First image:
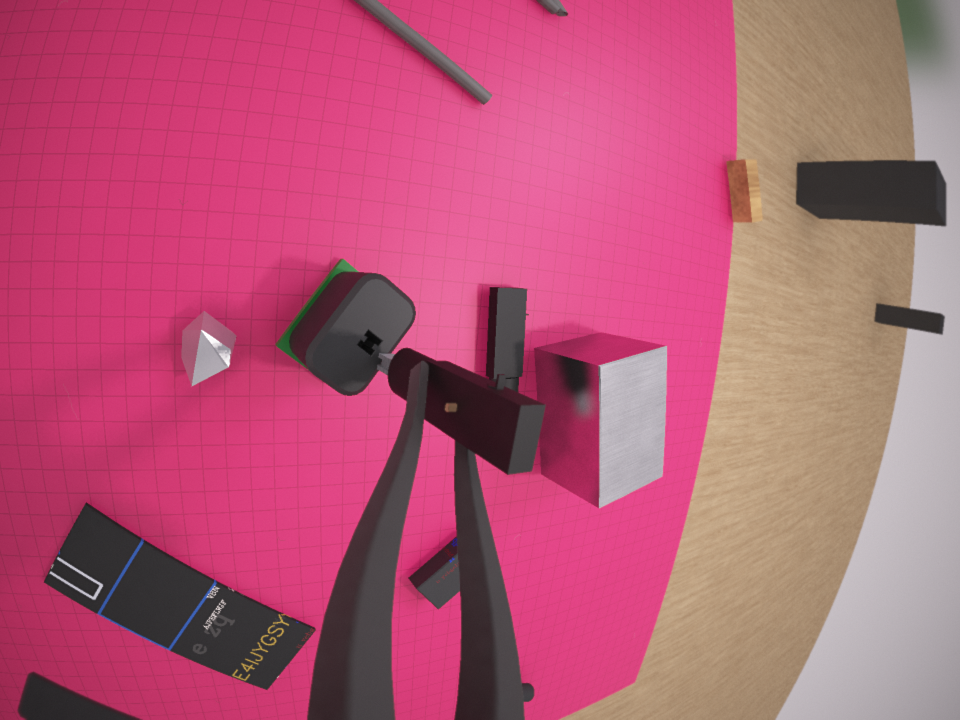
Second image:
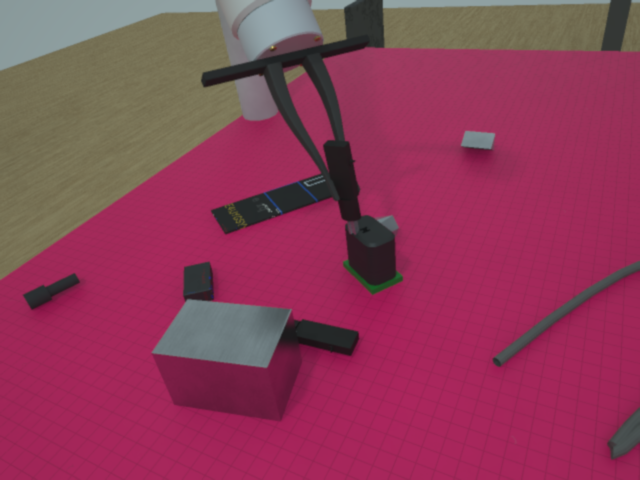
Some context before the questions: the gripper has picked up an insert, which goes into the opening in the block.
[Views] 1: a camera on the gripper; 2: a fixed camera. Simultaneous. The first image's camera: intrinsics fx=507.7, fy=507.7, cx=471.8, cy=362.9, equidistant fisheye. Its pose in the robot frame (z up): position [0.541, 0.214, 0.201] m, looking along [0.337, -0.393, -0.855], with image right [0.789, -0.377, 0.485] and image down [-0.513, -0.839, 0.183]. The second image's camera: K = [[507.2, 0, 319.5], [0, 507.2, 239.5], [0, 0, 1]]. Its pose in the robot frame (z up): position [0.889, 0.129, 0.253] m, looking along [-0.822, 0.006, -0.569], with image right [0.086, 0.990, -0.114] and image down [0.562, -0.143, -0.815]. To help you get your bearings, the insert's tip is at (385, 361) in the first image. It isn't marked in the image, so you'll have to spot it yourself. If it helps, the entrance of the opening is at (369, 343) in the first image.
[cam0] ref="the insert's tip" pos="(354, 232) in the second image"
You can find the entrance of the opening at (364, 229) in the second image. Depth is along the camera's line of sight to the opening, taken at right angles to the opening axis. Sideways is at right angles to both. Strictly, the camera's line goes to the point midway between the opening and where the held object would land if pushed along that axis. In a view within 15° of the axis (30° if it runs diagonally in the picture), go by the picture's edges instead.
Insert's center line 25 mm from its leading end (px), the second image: (348, 204)
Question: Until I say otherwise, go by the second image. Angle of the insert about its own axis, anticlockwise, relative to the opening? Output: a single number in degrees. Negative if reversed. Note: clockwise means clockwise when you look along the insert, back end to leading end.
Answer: 32
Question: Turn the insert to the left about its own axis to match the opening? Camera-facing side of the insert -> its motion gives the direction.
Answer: Yes
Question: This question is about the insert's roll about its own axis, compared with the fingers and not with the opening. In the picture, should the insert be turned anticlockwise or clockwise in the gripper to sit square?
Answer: clockwise
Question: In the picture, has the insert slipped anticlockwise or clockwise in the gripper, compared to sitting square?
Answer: anticlockwise
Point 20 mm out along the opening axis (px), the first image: (389, 352)
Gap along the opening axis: 0.5 mm
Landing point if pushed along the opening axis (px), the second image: (354, 232)
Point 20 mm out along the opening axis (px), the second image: (363, 207)
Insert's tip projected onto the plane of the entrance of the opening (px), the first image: (384, 360)
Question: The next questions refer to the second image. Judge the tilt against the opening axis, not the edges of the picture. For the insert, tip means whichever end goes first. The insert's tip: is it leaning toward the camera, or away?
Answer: away
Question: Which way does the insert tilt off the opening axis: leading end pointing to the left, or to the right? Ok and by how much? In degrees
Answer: 5° right
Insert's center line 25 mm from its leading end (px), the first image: (419, 380)
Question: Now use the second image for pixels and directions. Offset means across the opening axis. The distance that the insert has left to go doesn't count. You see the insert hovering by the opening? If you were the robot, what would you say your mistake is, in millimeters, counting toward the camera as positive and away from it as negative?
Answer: +2.6 mm
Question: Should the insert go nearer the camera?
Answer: No
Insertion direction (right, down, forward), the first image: [-0.48, -0.18, 0.86]
